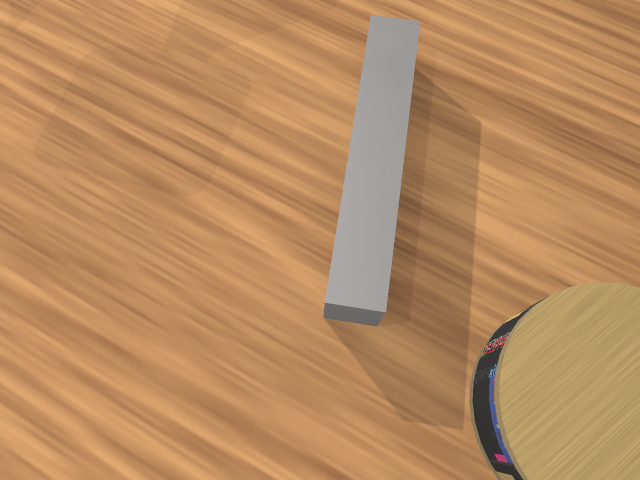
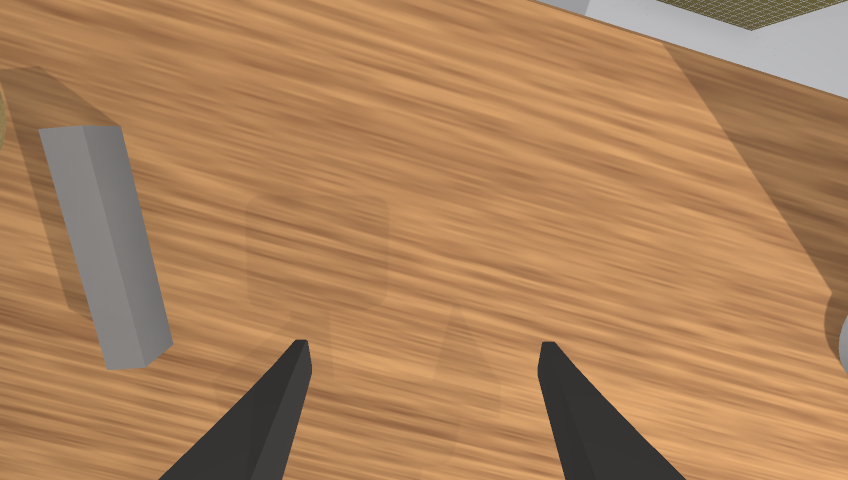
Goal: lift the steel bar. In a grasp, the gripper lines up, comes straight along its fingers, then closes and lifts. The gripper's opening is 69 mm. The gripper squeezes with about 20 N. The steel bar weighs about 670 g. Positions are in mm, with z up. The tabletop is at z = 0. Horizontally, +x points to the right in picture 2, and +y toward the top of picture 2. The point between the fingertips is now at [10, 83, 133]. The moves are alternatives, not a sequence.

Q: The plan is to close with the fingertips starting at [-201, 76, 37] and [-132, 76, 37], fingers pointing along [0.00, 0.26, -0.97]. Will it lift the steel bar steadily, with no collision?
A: No

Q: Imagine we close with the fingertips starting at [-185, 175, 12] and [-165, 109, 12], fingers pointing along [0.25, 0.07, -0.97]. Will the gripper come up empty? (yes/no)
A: yes

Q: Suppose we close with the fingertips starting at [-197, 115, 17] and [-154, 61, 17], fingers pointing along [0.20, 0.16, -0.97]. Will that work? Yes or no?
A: No

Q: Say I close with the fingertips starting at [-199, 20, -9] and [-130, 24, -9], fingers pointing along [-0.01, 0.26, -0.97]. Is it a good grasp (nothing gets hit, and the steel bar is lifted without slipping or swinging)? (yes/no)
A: no

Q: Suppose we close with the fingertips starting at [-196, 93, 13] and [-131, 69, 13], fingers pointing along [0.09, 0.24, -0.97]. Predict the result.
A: It's held firmly, and lifts cleanly.

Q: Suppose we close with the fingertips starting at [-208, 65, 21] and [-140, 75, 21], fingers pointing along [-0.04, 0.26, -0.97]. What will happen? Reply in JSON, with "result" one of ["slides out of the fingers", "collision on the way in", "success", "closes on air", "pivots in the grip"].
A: {"result": "success"}
